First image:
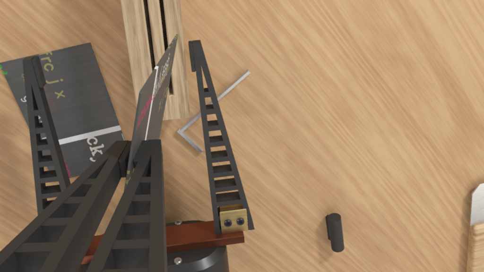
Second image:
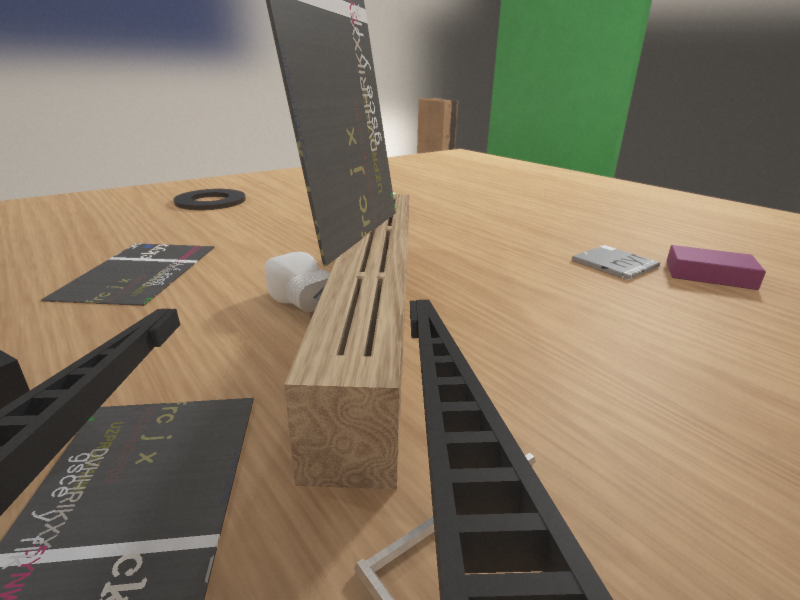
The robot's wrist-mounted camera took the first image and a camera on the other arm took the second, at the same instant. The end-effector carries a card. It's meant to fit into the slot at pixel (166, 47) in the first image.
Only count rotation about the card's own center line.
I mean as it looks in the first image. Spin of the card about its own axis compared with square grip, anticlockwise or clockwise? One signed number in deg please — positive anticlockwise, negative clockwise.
-15
